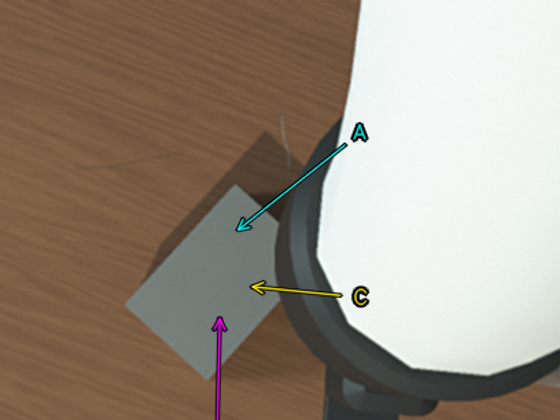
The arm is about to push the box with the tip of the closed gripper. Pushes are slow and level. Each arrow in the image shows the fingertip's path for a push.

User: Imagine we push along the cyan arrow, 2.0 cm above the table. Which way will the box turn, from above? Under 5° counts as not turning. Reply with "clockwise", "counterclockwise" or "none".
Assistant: counterclockwise

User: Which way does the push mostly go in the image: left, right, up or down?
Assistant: left

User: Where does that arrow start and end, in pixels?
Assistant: From (345, 145) to (238, 229)
